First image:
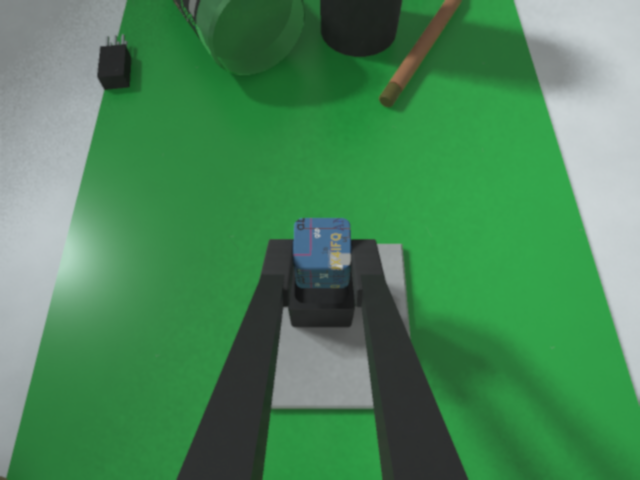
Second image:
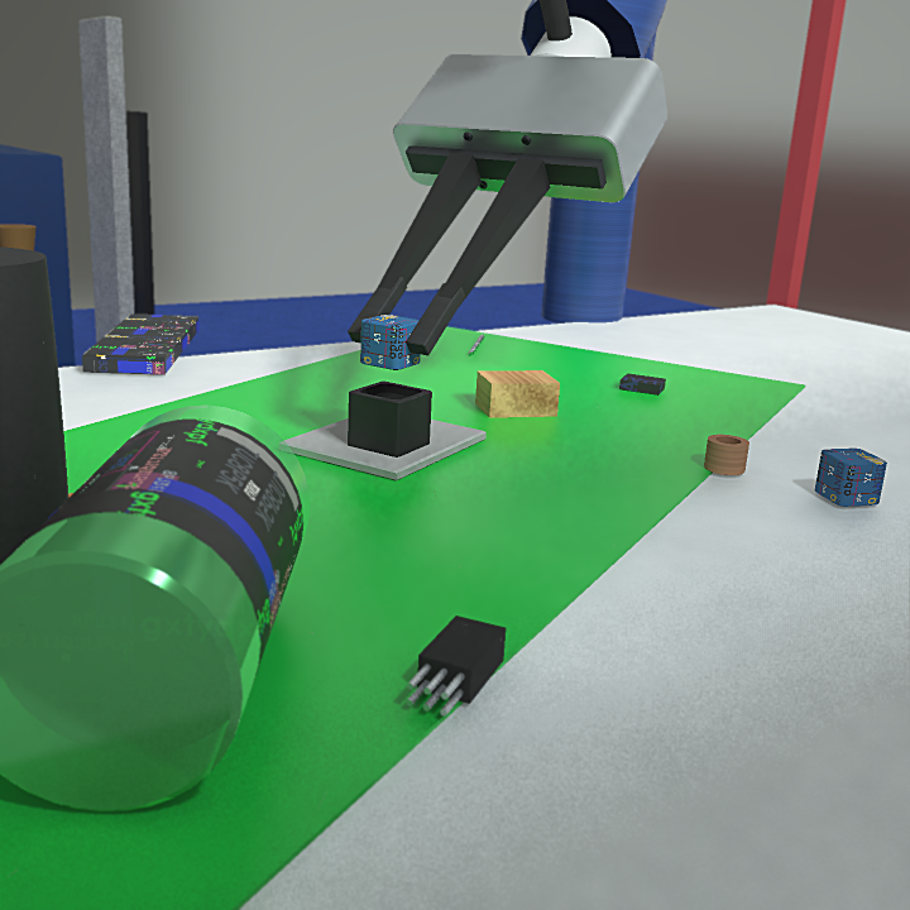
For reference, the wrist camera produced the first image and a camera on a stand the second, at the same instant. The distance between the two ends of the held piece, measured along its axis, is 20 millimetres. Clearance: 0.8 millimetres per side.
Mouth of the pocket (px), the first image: (321, 278)
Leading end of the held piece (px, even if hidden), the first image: (322, 263)
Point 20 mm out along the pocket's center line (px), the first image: (321, 259)
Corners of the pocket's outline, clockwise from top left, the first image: (295, 253), (347, 253), (348, 303), (294, 303)
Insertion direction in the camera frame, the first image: [0.00, 0.46, 0.89]
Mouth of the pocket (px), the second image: (390, 391)
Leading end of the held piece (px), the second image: (390, 363)
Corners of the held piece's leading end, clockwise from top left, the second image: (358, 363), (384, 356), (421, 363), (396, 370)
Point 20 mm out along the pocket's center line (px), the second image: (392, 349)
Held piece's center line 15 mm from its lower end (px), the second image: (391, 331)
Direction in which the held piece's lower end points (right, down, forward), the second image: [-0.06, 0.95, 0.31]
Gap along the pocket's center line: 14 mm
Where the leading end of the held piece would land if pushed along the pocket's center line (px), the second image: (389, 391)
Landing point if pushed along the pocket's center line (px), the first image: (322, 276)

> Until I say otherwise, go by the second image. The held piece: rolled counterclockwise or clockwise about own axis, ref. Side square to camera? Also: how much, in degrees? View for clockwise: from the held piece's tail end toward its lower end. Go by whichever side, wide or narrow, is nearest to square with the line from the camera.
Clockwise, 34°

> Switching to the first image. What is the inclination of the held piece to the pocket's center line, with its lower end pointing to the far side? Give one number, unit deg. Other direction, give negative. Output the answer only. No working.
0

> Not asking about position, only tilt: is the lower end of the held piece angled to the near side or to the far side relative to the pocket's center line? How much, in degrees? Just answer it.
0°
